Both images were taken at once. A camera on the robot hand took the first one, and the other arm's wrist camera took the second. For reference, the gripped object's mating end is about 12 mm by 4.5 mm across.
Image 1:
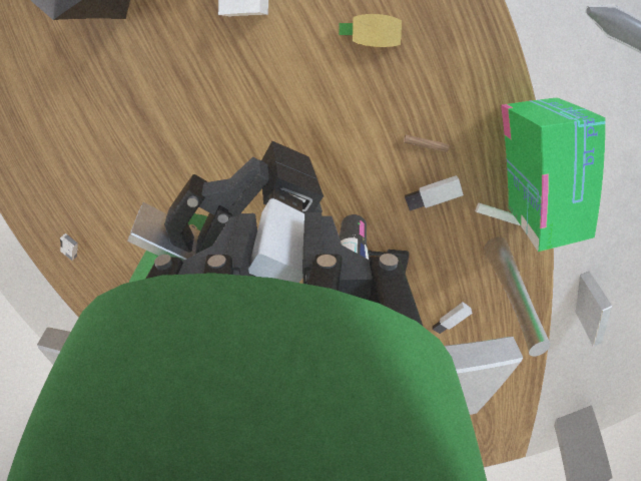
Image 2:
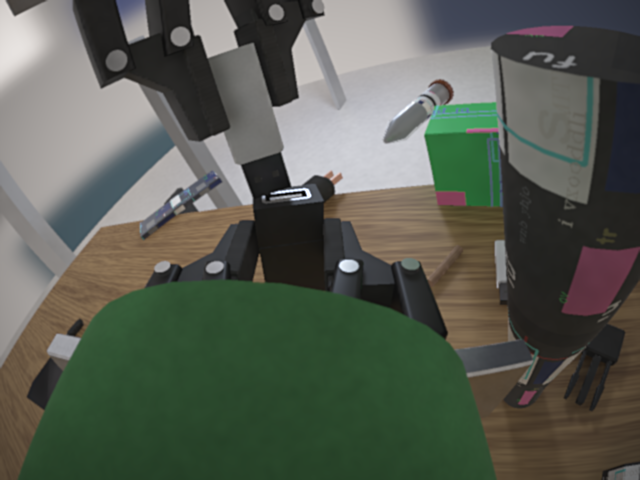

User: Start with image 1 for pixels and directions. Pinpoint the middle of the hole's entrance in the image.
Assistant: (293, 200)
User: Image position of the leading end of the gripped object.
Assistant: (286, 197)
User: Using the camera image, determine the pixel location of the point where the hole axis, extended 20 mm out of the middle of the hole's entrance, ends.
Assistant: (301, 233)
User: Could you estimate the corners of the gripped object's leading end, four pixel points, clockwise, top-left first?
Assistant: (275, 186), (303, 200), (297, 209), (269, 195)
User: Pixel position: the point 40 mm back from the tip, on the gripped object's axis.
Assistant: (276, 267)
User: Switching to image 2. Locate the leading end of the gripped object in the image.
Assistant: (272, 190)
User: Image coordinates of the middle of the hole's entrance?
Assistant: (286, 195)
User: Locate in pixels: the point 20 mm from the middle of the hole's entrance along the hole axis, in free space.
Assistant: (280, 130)
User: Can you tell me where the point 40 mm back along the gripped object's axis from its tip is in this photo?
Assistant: (229, 59)
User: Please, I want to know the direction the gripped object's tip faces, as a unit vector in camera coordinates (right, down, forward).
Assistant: [0.23, 0.80, 0.56]
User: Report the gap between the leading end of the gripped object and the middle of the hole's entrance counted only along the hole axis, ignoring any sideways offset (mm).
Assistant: 1.9 mm
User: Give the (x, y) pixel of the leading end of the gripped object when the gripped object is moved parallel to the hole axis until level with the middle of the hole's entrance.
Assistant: (272, 196)
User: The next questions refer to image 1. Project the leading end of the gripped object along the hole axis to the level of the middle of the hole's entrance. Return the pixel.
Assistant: (286, 195)
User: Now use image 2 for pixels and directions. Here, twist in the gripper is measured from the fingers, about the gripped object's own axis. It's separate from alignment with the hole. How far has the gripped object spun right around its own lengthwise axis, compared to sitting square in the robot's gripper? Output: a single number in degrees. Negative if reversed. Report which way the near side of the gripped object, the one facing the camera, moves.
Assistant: -31
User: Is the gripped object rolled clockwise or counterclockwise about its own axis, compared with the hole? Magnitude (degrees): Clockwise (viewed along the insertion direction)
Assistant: clockwise, 1°
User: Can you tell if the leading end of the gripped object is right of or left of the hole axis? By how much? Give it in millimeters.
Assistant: left, 4.0 mm
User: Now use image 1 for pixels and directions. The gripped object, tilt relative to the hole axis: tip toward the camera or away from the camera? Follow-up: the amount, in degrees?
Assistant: away, 7°
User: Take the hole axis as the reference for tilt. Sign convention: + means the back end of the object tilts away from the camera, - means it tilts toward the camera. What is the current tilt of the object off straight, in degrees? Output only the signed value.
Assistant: -7
